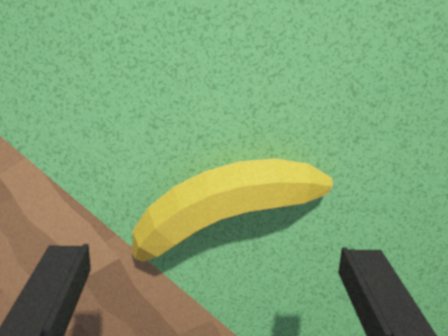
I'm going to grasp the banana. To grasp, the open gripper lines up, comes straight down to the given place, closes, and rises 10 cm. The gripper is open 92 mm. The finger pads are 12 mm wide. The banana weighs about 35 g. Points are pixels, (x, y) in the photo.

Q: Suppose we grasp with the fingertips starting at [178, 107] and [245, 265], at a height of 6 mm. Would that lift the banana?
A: Yes
